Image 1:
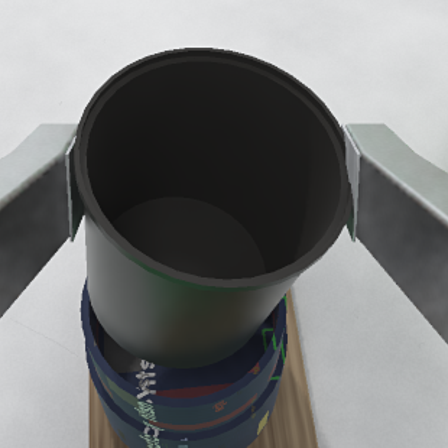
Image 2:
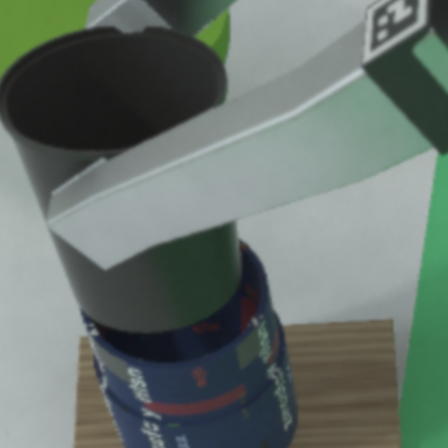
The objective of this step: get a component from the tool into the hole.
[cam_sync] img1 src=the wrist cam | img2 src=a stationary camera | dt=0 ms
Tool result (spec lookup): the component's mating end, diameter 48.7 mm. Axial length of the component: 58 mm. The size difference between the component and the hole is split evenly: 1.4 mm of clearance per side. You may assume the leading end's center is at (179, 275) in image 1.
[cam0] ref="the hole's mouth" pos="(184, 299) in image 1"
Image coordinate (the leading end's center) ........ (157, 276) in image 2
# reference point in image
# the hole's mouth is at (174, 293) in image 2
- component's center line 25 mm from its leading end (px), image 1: (194, 230)
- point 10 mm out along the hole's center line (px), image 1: (182, 283)
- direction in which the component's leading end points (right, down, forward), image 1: [-0.17, 0.63, 0.76]
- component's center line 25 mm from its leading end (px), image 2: (138, 200)
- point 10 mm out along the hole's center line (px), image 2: (167, 269)
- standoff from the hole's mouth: 7.9 mm
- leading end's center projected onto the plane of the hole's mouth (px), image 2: (162, 295)
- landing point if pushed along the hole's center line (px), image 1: (180, 287)

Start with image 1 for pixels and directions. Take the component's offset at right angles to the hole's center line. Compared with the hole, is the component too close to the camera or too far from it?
Too far

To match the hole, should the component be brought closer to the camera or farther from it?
Closer

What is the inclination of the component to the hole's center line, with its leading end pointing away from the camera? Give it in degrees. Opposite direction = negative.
0
